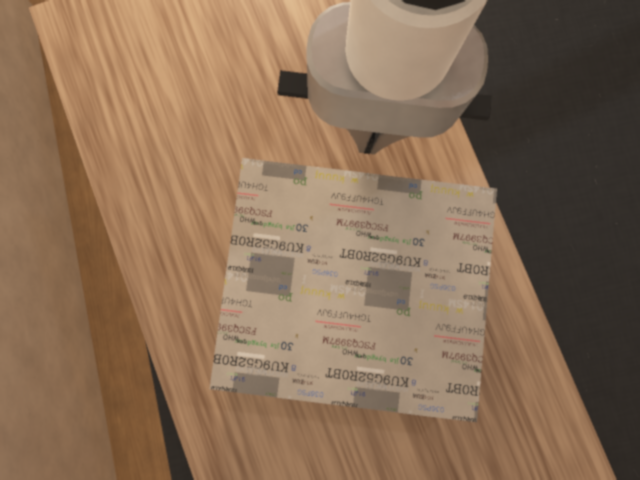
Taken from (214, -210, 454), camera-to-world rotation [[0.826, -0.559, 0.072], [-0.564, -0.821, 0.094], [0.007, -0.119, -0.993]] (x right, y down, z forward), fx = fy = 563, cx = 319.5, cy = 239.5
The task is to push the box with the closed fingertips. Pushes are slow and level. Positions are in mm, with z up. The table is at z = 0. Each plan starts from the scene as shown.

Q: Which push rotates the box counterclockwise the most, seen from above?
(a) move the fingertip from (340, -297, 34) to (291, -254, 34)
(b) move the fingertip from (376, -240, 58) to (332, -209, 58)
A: (b)

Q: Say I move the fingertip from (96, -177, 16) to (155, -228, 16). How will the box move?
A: It slides, and turns counterclockwise by about 15° (seen from above).

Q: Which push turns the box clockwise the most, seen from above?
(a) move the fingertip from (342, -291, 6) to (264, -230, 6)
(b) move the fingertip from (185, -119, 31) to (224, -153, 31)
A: (b)

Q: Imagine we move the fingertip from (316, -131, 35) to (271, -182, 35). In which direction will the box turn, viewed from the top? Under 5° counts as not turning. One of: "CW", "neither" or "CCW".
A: neither

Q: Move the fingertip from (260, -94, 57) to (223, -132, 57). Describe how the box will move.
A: It slides, and turns counterclockwise by about 15° (seen from above).

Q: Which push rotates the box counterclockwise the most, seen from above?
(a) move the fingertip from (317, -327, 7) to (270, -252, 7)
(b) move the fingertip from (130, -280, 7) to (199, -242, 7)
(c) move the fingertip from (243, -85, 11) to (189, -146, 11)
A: (c)

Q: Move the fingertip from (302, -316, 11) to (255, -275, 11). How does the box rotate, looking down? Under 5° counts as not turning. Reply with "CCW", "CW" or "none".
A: CW

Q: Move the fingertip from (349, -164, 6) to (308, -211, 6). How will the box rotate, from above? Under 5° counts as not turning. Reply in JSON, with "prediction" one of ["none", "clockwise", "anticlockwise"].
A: {"prediction": "clockwise"}

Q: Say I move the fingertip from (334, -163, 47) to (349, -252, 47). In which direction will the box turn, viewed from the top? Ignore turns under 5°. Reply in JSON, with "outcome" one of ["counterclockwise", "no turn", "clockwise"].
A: {"outcome": "clockwise"}
